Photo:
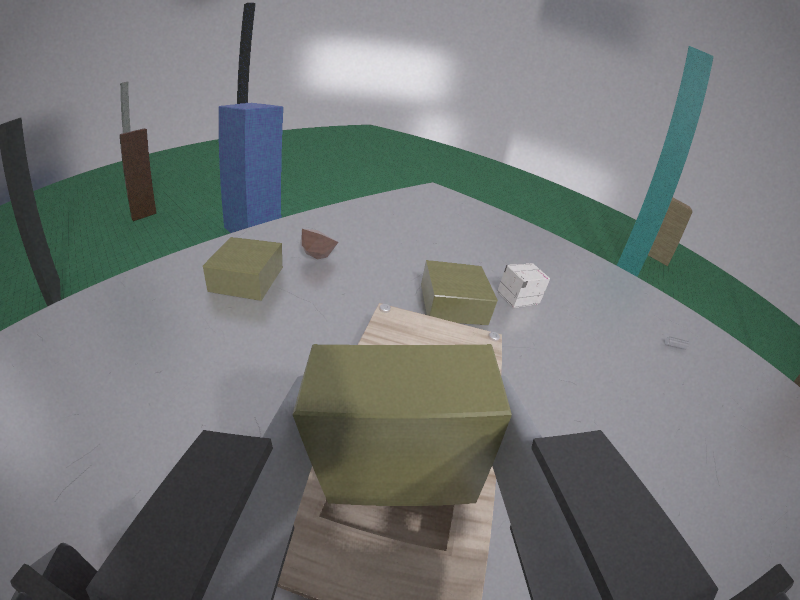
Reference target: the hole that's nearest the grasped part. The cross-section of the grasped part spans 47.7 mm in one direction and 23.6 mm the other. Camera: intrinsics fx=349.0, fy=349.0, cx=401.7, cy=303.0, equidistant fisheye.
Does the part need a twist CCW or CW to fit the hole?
It needs a 13° twist CW.
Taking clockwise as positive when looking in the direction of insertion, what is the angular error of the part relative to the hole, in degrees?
-13°
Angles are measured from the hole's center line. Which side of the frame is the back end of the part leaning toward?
Left
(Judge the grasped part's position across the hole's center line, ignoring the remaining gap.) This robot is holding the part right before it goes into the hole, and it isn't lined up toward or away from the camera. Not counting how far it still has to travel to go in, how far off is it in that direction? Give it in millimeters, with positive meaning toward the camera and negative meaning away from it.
-5 mm
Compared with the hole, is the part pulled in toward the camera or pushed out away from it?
Pushed out
